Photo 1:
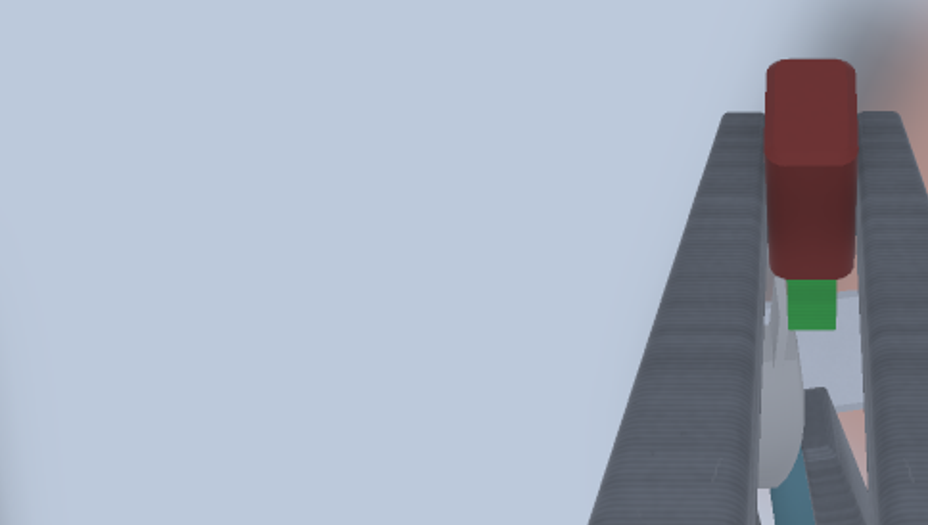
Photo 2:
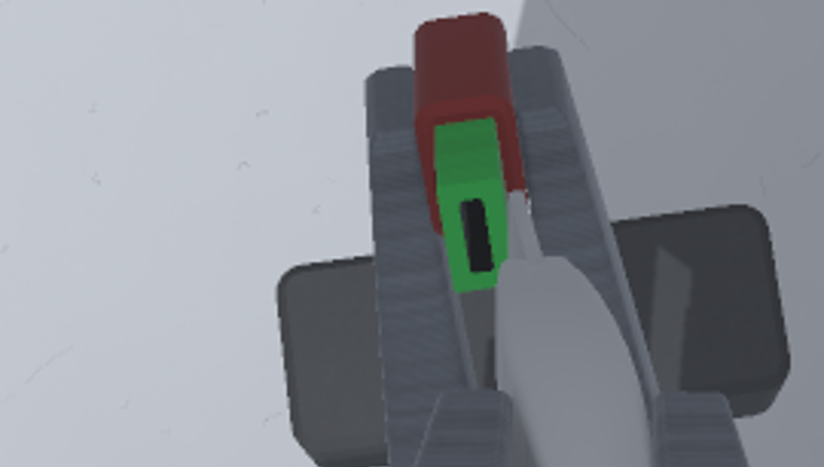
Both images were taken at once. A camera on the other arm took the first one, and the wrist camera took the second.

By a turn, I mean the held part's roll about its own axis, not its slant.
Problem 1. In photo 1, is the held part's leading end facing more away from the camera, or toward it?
toward
